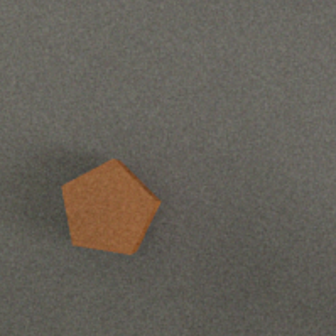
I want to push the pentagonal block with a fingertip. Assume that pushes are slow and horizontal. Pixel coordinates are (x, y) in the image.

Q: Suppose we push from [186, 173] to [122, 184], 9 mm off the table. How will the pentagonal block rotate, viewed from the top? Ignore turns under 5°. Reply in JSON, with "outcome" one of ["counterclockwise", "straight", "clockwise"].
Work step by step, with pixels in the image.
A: In the image, it goes mostly left.
The center of mass is at [110, 209].
The push's line passes above the center of mass.
Pushing left, above the center of mass, turns it counterclockwise.
Answer: {"outcome": "counterclockwise"}
